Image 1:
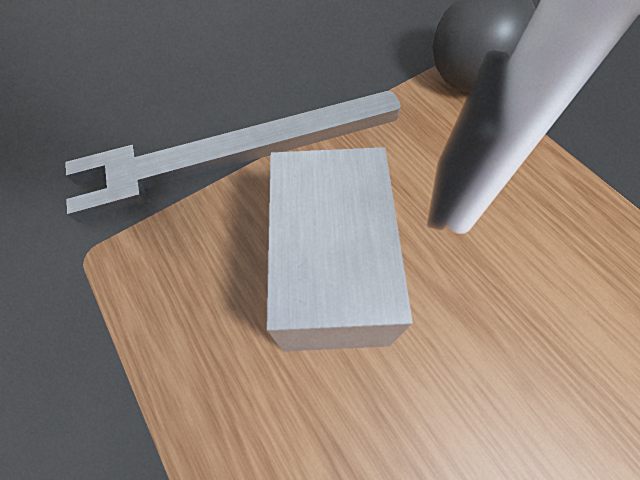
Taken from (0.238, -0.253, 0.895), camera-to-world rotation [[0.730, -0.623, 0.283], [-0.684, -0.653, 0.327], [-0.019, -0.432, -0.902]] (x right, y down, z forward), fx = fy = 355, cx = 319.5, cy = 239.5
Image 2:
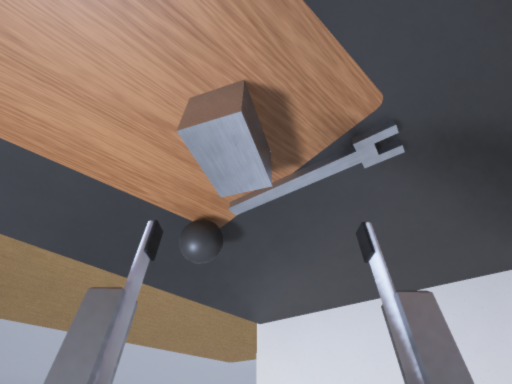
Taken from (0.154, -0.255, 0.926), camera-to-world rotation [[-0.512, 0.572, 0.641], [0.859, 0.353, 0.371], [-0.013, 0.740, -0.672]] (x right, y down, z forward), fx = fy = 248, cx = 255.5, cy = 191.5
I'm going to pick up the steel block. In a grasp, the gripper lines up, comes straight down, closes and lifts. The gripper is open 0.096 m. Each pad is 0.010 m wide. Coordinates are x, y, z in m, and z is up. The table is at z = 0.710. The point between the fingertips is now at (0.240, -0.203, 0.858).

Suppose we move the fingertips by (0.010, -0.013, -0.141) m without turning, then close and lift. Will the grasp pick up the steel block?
No

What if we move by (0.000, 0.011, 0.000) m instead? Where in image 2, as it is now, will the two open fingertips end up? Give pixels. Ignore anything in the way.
(182, 232) and (373, 233)

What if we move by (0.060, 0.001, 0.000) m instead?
(137, 270) and (286, 272)
